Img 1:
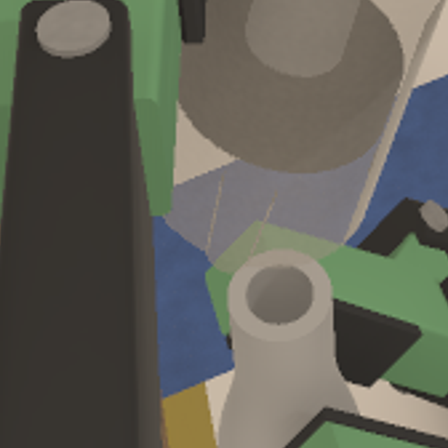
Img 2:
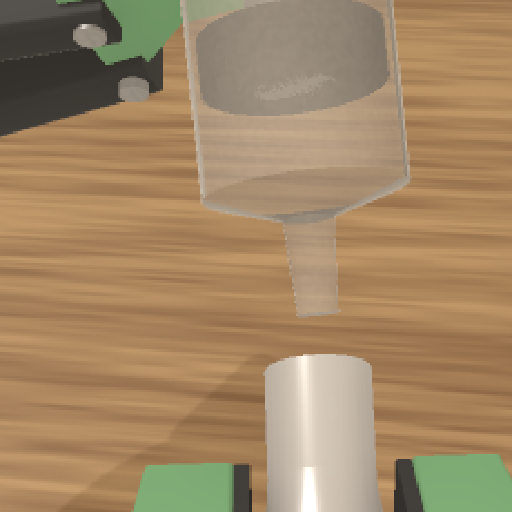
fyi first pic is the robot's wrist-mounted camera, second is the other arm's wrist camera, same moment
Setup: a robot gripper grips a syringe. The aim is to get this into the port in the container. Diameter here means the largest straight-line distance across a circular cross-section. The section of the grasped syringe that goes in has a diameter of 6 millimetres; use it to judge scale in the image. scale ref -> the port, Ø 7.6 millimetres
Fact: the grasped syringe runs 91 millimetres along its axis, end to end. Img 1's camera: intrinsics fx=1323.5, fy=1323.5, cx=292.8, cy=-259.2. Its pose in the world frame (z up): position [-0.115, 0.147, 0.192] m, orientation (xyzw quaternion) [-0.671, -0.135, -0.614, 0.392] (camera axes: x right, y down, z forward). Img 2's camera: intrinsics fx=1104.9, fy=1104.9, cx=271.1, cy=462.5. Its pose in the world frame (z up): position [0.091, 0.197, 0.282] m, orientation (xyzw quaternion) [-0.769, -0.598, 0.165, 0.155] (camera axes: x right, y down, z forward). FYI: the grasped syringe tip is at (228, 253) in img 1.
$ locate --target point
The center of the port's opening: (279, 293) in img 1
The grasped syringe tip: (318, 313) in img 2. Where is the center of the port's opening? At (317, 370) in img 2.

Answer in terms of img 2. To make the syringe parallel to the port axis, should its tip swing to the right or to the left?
Left

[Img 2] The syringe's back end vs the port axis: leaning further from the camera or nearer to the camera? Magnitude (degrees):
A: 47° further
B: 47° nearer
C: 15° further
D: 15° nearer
D

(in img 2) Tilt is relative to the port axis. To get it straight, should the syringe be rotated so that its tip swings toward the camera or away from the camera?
Toward the camera

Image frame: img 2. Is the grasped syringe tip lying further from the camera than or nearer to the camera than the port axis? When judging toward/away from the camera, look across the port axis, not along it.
Further

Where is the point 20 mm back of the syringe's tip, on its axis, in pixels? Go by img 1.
(268, 124)

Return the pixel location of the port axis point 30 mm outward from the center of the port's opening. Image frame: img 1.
(265, 102)

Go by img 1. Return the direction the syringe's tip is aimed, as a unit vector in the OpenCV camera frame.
[-0.22, 0.83, 0.50]

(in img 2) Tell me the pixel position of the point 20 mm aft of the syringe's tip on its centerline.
(300, 139)

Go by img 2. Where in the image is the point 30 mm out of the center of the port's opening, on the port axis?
(306, 120)

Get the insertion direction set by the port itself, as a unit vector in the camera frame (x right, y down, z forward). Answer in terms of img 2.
[0.03, 0.98, -0.22]

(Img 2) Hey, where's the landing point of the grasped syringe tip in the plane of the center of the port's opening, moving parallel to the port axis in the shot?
(321, 384)

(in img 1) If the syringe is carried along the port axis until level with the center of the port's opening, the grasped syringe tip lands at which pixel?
(233, 303)

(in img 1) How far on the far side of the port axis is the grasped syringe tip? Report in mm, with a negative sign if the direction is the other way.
-0.5

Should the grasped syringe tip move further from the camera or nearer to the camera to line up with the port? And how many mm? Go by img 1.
0.5 mm further
